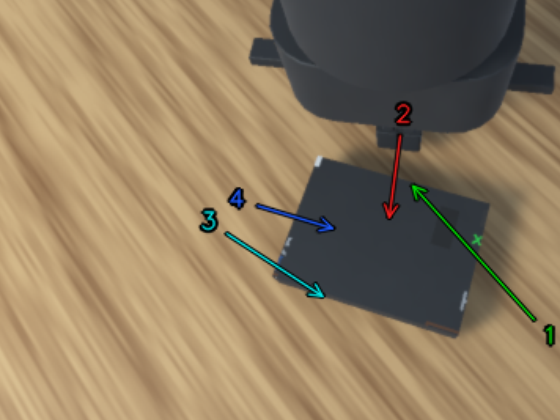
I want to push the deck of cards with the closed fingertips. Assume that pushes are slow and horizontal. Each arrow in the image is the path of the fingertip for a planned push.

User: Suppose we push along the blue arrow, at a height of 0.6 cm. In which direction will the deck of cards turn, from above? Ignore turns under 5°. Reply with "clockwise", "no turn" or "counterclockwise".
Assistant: no turn

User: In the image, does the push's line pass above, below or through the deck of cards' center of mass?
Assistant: Through it

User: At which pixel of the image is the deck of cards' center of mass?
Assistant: (383, 243)

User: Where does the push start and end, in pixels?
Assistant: From (257, 205) to (332, 228)
